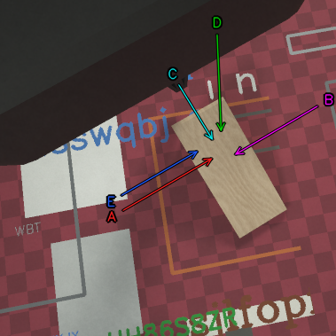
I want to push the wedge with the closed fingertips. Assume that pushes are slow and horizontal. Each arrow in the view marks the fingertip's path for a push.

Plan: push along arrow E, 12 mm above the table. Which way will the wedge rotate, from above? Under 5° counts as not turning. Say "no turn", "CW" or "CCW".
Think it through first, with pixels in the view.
The push goes from (121, 195) to (196, 151).
In the view, it goes mostly right.
The center of mass is at (224, 158).
The push's line passes above the center of mass.
Pushing right, above the center of mass, turns it clockwise.
Answer: CW
